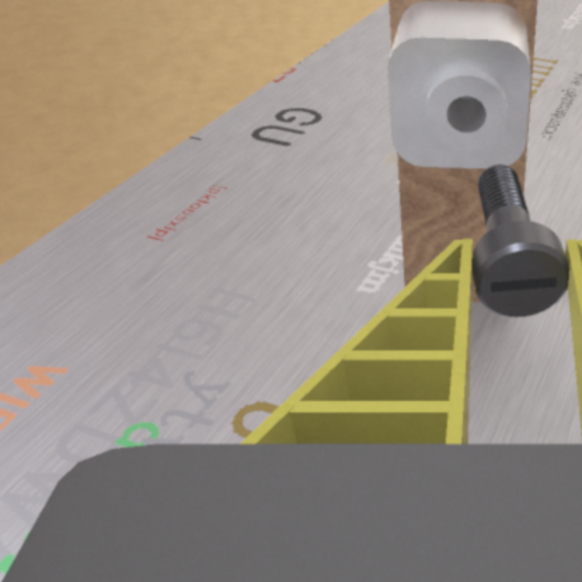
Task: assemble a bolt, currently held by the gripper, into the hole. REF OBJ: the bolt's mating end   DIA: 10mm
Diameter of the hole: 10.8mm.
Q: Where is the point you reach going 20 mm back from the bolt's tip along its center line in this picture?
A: (510, 229)
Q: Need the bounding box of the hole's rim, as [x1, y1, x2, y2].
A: [446, 96, 486, 132]
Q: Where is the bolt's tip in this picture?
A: (498, 181)
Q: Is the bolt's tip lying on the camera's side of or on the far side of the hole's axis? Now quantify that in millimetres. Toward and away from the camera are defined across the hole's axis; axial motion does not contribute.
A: 1.0 mm to the far side
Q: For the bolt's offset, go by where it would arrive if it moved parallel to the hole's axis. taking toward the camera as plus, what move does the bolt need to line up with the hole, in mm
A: +1.0 mm
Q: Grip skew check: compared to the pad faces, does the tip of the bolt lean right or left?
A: left
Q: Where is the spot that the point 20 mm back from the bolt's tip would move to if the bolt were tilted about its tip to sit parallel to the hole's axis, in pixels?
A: (498, 230)
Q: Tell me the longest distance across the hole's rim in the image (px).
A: 40
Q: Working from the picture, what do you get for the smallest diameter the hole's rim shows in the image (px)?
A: 36
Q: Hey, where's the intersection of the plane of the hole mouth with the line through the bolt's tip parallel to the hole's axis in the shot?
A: (497, 119)
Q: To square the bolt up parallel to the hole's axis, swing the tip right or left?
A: right
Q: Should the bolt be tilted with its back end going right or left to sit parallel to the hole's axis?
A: left
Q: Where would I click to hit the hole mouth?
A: (466, 114)
